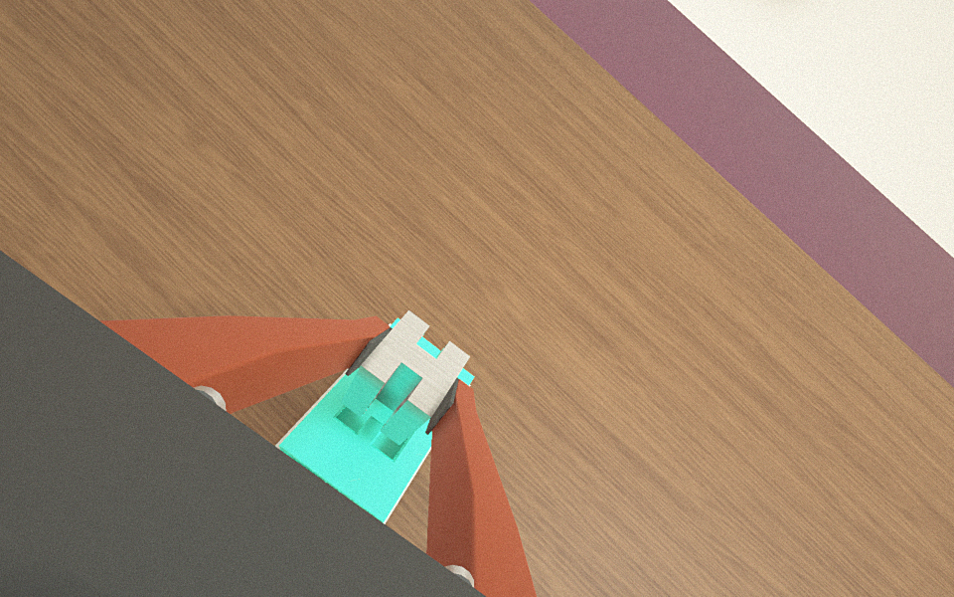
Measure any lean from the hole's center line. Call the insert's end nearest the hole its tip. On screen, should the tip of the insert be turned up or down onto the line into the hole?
down
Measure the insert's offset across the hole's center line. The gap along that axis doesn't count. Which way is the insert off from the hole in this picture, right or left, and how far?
Left, 2 mm
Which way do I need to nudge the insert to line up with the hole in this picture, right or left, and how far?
Right, 2 mm
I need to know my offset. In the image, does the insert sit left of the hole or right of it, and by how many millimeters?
Left of it, 2 mm
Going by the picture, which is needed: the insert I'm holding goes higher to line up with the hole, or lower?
lower
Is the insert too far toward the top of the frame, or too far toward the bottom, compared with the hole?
Too far toward the top
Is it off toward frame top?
Yes
